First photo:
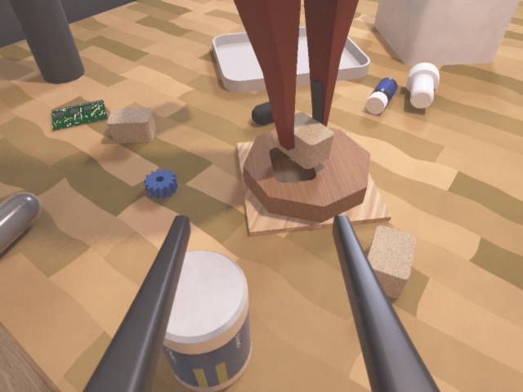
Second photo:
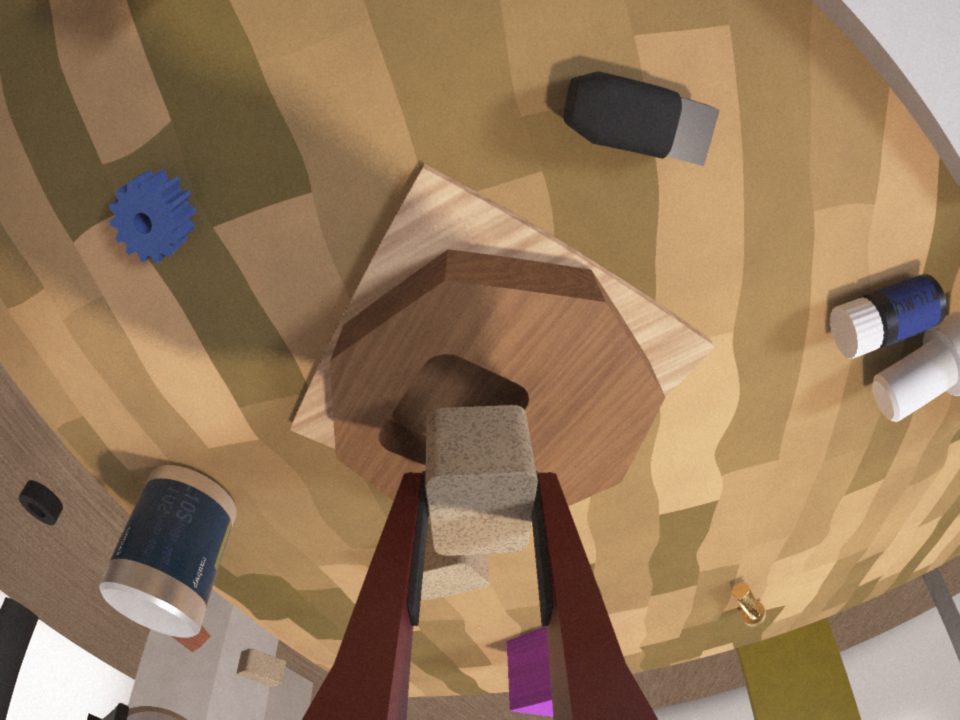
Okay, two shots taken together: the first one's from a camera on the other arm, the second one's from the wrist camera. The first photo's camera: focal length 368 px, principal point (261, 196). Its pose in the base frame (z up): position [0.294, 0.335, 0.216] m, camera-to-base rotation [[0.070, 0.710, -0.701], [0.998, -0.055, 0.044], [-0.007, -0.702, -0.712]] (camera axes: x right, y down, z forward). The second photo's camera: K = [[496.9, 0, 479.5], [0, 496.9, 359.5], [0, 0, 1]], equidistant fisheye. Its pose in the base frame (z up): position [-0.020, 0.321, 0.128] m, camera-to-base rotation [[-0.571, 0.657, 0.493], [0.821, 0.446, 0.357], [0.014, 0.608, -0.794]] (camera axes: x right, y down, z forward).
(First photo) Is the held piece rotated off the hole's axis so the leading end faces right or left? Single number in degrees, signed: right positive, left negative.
-3
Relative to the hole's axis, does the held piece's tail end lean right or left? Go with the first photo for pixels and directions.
Right
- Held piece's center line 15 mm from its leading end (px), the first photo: (304, 136)
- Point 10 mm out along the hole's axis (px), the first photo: (292, 153)
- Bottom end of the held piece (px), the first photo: (302, 151)
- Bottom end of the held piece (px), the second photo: (476, 452)
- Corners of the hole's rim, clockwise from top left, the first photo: (267, 148), (305, 144), (318, 179), (276, 183)
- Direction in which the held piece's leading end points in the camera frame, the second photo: [-0.06, -0.63, 0.78]
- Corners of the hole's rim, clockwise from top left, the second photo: (436, 346), (539, 393), (461, 478), (371, 444)
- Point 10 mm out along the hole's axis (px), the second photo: (449, 445)
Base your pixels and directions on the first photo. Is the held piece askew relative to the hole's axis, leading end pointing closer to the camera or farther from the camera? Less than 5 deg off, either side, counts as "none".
none
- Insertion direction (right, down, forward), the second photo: [-0.01, -0.61, 0.79]
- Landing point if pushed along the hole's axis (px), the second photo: (476, 428)
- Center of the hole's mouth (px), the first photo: (291, 163)
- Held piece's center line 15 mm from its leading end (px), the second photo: (479, 495)
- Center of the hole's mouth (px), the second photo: (450, 420)
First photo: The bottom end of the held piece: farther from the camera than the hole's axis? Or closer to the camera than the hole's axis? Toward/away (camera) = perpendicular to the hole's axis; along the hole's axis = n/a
Farther
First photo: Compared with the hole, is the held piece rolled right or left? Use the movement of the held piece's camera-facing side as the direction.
Right
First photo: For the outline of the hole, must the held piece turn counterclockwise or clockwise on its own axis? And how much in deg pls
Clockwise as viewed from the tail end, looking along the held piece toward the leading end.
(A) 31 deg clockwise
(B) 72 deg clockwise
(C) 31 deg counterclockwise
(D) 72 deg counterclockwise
A
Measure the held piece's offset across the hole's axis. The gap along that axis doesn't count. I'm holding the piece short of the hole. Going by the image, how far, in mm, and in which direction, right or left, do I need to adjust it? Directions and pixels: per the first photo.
8 mm, left
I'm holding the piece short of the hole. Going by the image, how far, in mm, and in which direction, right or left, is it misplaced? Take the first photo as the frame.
8 mm, right
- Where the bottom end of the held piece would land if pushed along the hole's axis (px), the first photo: (301, 161)
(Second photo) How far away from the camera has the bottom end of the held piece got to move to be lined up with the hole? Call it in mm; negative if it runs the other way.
-3
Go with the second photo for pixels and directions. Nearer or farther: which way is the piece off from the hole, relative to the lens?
Farther
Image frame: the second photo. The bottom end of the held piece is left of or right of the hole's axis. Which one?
Right
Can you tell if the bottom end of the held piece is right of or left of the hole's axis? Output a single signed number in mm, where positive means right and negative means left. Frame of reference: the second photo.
+8
